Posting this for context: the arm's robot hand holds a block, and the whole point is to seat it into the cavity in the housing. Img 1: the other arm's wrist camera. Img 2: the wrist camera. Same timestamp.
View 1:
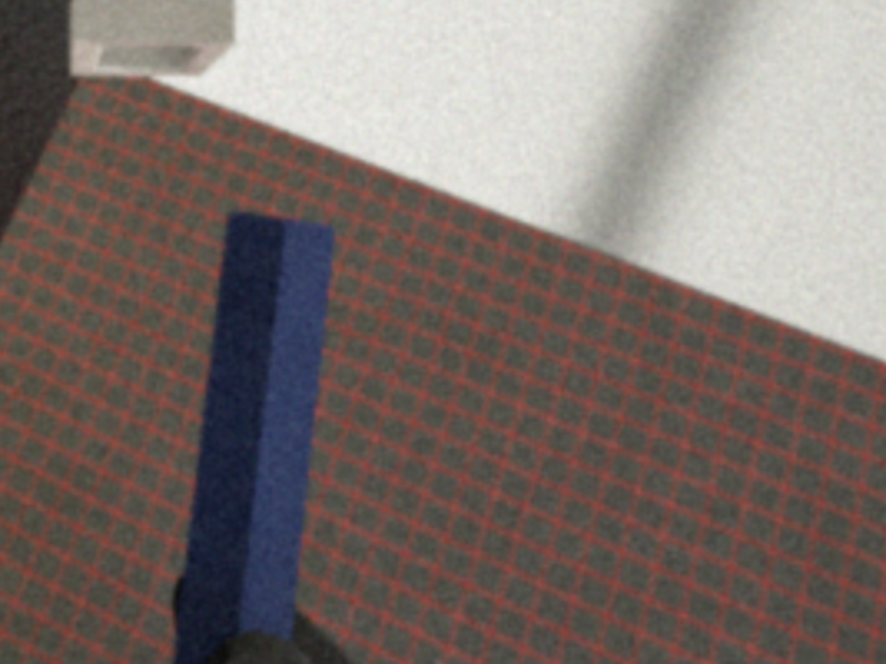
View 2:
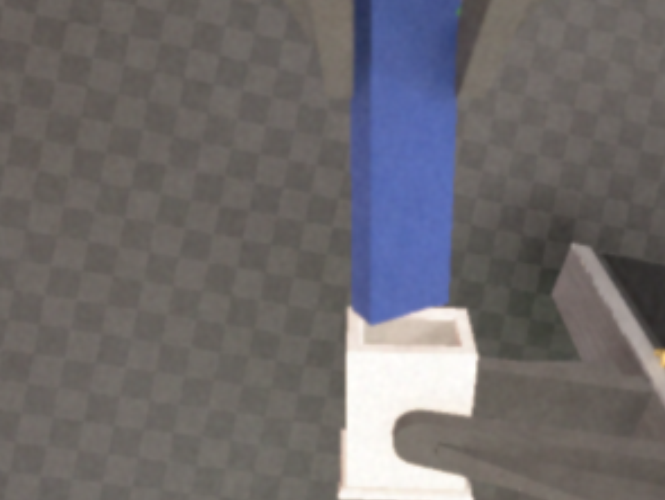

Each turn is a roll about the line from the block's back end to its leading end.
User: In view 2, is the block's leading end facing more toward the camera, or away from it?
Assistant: away
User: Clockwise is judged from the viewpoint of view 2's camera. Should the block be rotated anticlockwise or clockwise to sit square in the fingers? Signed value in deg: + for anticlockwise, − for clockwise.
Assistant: -31
